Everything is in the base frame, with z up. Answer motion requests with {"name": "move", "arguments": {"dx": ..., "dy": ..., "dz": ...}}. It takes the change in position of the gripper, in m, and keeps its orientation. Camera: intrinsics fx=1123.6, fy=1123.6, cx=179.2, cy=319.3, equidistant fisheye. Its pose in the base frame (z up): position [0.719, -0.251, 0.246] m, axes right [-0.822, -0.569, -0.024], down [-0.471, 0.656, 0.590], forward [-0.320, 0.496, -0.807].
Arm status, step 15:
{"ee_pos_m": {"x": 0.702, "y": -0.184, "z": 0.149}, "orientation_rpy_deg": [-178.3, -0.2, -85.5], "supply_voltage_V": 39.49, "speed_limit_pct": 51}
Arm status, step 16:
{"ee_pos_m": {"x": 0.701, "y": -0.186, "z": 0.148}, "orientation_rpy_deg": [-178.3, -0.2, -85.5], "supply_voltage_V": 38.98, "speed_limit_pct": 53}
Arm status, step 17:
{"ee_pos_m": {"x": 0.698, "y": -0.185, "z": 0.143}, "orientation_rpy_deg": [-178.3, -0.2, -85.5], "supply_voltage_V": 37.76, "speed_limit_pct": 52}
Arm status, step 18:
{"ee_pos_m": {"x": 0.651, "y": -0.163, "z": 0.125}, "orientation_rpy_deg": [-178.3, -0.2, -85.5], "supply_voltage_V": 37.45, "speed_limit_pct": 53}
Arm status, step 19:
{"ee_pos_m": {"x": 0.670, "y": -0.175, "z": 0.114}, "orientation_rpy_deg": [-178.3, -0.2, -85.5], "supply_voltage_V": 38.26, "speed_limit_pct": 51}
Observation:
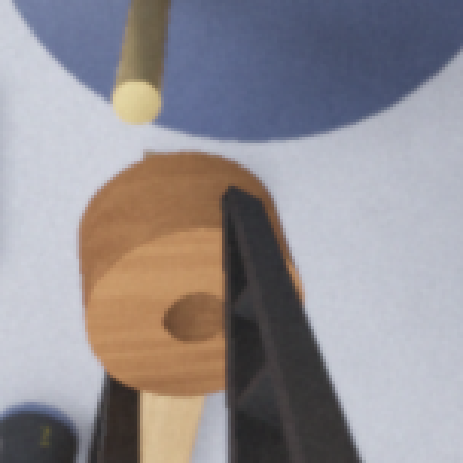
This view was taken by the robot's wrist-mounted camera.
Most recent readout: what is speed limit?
51%
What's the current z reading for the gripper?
0.114
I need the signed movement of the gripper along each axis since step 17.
{"x": -0.028, "y": 0.010, "z": -0.029}
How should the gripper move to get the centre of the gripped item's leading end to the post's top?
{"name": "move", "arguments": {"dx": 0.011, "dy": -0.003, "dz": -0.028}}
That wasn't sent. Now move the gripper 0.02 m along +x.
{"name": "move", "arguments": {"dx": 0.020, "dy": 0.000, "dz": 0.000}}
